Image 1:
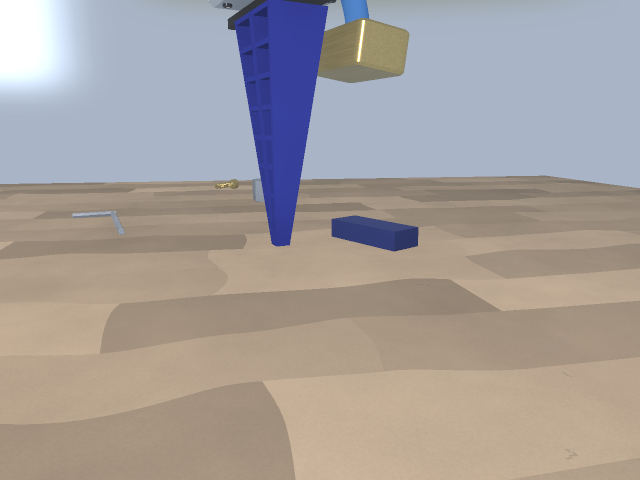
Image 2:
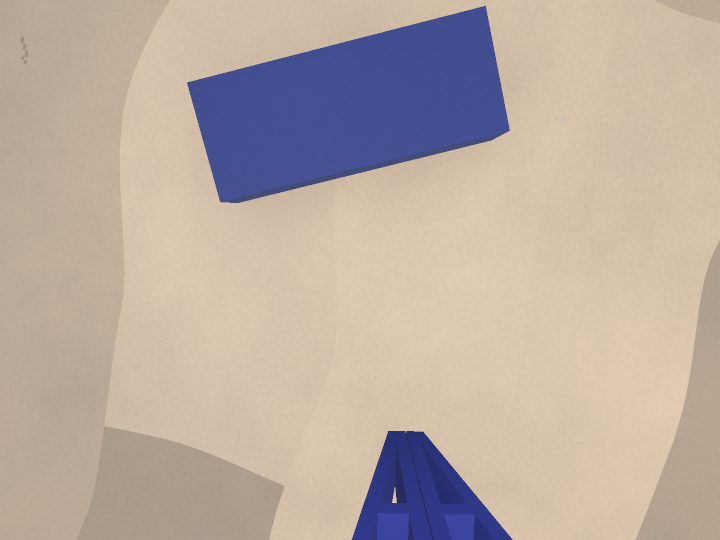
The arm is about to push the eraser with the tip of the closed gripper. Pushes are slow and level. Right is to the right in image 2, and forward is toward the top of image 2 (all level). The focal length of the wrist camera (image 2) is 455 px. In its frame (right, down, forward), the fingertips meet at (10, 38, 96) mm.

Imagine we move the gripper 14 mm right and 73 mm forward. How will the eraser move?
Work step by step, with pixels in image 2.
The push goes from (405, 448) to (484, 89).
In image 2, it goes mostly up.
The center of mass is at (350, 113).
The push's line passes right of the center of mass.
Pushing up, right of the center of mass, turns it counterclockwise.
Answer: It slides, and turns counterclockwise by about 25° (seen from above).
